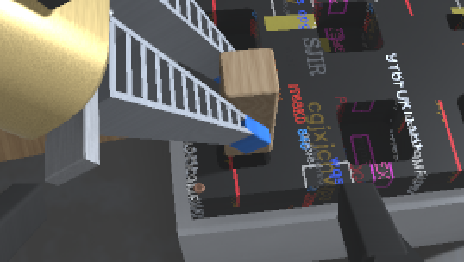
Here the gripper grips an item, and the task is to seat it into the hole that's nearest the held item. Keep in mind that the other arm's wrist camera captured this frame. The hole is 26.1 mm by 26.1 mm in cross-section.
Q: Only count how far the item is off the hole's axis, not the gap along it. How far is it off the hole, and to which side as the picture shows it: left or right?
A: 1.7 mm to the right

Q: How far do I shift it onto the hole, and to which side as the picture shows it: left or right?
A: 1.7 mm to the left
